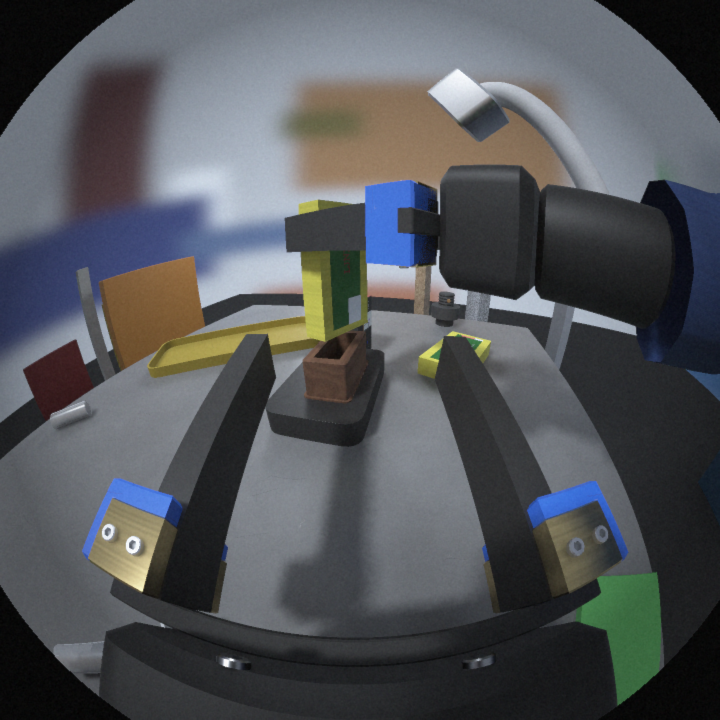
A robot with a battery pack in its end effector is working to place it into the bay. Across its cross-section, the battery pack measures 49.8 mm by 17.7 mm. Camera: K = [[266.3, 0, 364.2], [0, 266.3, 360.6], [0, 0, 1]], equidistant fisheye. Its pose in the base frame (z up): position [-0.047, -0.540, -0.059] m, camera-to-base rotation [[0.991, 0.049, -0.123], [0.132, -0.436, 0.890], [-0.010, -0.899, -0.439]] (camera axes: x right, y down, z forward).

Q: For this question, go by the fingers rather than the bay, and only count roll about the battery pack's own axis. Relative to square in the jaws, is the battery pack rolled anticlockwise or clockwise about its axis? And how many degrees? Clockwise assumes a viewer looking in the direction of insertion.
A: 5.8° anticlockwise
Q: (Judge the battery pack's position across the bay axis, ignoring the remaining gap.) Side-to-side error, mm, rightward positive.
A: 1.9 mm
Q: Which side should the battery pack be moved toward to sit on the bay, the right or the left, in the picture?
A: left
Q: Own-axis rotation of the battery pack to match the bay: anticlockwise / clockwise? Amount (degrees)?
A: 23.1° anticlockwise
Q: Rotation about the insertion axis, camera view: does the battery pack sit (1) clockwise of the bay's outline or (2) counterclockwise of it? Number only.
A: 1
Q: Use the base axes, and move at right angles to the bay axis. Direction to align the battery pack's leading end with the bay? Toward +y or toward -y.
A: -y
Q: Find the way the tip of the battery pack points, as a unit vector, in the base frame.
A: [0.01, 0.00, -1.00]
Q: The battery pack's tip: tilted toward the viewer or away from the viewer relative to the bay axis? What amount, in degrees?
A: 0.4° toward
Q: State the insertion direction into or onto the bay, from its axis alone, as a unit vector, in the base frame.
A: [0.00, 0.00, -1.00]
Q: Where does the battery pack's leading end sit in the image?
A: (339, 329)
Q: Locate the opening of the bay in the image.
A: (337, 344)
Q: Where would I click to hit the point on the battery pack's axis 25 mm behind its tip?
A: (337, 296)
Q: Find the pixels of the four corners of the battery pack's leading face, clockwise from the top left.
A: (307, 336), (350, 319), (367, 322), (325, 341)
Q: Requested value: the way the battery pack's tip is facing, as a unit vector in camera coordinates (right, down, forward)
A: [0.02, 0.90, 0.43]
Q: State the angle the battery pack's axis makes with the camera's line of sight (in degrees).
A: 71.4
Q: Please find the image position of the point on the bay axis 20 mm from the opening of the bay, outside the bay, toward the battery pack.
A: (336, 318)
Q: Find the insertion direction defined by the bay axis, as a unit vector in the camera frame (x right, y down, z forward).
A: [0.01, 0.90, 0.44]
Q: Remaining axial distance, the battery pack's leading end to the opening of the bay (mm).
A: 9.6 mm
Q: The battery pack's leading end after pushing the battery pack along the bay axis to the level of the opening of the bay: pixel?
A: (339, 341)
